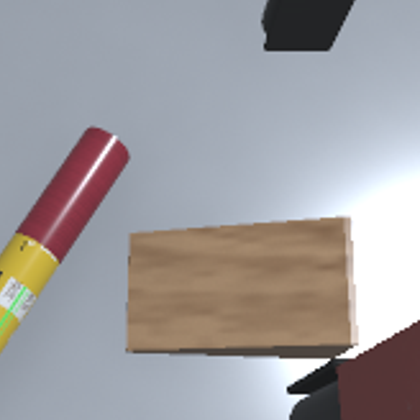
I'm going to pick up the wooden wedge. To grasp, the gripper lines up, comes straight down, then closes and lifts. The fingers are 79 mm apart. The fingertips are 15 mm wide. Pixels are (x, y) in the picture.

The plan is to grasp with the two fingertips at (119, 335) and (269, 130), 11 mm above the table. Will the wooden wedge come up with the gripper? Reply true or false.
false
